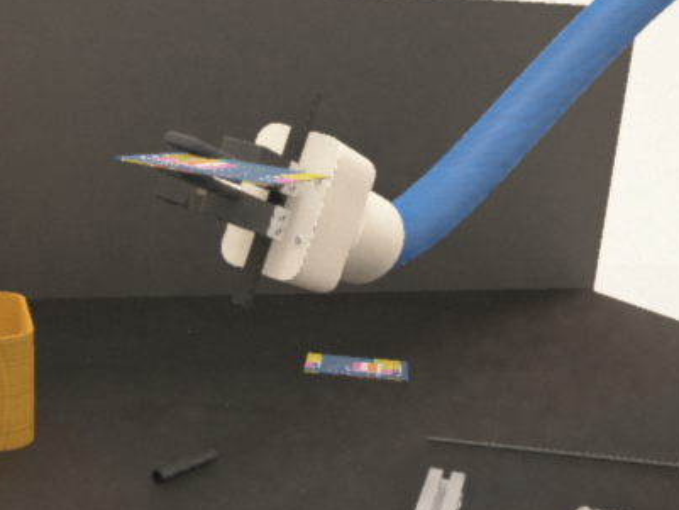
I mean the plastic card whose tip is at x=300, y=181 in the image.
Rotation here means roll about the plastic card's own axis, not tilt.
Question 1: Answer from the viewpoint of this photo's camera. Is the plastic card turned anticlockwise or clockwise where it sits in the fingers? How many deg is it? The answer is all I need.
anticlockwise, 17°
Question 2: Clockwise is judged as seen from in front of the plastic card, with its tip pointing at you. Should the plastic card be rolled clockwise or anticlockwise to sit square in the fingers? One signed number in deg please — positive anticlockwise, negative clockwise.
-17
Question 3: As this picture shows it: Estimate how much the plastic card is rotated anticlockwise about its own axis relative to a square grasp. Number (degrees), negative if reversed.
17
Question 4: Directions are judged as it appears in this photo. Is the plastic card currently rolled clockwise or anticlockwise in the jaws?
anticlockwise
